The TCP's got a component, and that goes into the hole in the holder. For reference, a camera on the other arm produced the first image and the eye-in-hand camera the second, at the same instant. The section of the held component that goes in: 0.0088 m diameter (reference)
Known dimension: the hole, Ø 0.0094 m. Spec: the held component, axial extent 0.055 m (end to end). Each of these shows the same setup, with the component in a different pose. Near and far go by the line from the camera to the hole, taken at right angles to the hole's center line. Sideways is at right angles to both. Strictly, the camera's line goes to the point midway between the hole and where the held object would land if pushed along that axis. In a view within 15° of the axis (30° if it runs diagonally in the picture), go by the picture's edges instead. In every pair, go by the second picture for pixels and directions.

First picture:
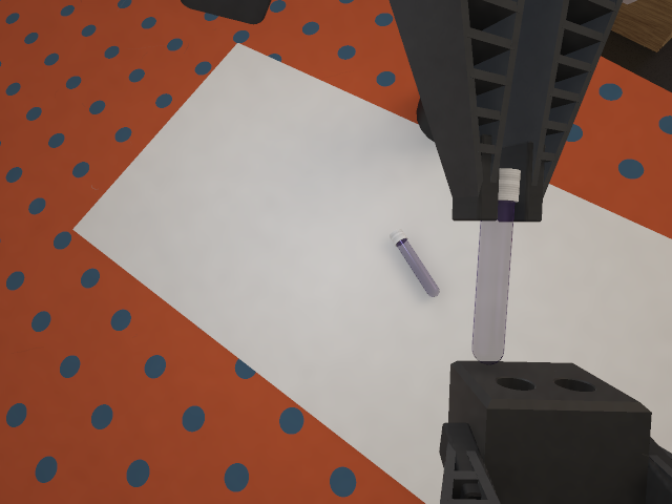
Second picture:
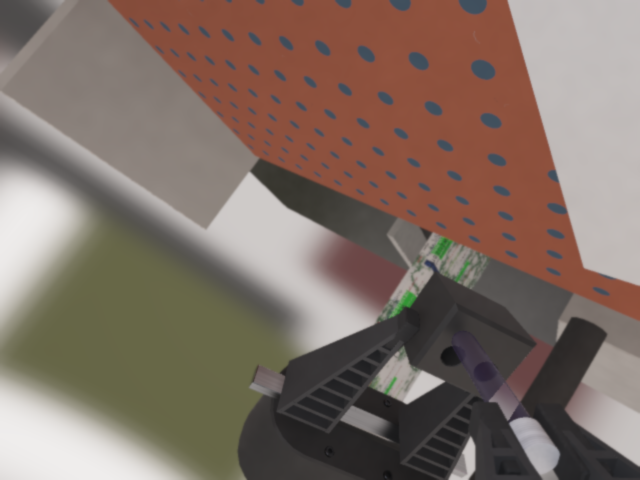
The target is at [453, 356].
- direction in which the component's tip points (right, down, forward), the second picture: [-0.03, -0.34, 0.94]
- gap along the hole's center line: 1.9 mm

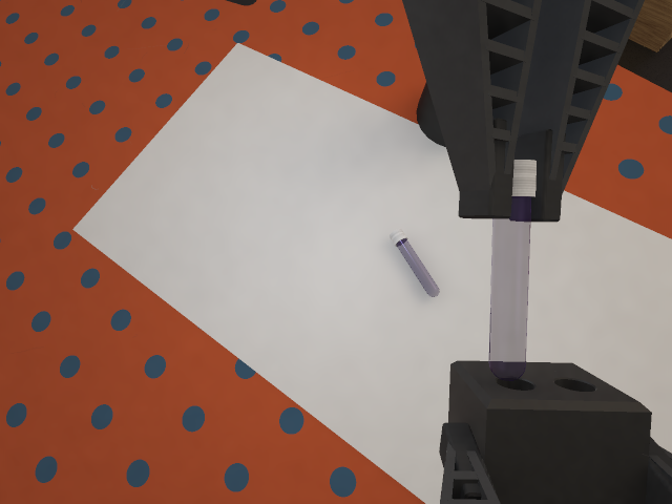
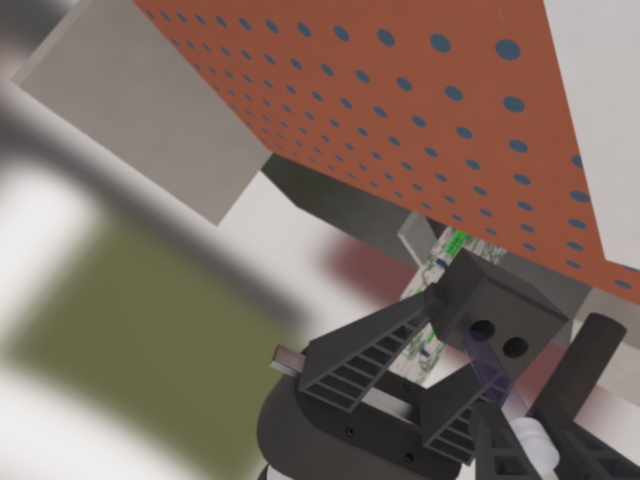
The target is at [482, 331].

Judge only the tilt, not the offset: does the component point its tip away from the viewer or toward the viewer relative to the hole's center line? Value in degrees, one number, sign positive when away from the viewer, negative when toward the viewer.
1
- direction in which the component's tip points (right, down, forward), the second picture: [0.05, -0.34, 0.94]
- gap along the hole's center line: 2.0 mm
